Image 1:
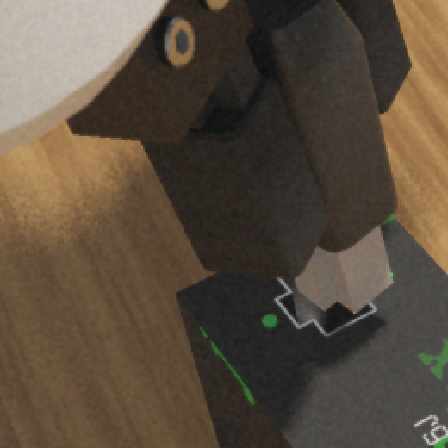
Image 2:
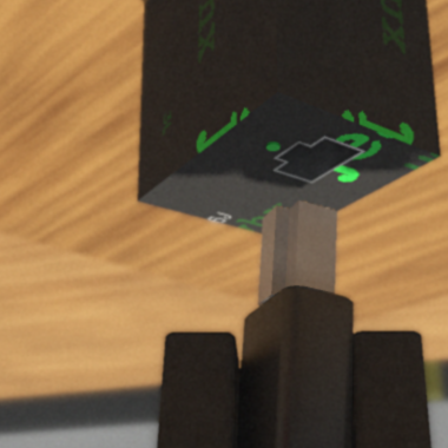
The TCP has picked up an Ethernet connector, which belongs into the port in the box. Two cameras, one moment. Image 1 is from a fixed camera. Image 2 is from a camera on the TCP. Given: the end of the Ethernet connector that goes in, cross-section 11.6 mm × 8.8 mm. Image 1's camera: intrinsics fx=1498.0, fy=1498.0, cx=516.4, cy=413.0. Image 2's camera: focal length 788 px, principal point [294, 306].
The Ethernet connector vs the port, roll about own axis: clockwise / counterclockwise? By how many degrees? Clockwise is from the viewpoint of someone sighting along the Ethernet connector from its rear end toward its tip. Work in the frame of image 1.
counterclockwise, 11 degrees

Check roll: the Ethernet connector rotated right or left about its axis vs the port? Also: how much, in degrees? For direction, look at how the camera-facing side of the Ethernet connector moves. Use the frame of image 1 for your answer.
right, 11 degrees

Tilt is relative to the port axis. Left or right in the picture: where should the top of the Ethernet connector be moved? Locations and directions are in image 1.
Right

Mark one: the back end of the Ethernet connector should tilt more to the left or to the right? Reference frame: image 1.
right

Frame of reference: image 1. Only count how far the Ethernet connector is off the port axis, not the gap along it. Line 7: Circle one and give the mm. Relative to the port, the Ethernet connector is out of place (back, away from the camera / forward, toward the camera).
Forward, toward the camera, 4.6 mm

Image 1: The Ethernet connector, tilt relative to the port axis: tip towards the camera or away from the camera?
away

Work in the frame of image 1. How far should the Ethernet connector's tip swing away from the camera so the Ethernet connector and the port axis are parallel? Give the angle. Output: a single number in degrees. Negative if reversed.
-2

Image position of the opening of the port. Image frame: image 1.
[326, 293]

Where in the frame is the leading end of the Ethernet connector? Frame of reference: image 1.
[343, 276]

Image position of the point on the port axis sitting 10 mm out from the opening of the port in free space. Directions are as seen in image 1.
[318, 241]

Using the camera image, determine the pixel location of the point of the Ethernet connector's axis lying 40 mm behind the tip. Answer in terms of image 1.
[275, 35]

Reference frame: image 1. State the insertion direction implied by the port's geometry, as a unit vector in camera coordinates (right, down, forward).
[0.01, 0.60, 0.80]

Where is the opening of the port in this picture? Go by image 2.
[318, 160]

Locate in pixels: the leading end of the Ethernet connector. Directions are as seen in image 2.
[301, 219]

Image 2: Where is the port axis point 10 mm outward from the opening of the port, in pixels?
[320, 220]

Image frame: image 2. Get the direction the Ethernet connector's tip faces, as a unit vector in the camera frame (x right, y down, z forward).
[0.04, -0.93, 0.35]

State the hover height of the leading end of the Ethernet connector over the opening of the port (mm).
7.8 mm

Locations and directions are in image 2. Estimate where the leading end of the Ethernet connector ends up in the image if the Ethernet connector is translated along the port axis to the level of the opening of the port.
[299, 174]

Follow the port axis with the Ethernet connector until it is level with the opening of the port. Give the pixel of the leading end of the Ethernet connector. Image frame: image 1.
[349, 316]

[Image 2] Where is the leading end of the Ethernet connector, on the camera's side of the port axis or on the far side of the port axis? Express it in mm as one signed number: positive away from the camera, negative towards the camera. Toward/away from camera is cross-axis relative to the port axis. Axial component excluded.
4.3

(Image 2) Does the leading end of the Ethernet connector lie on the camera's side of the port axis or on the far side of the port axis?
far side
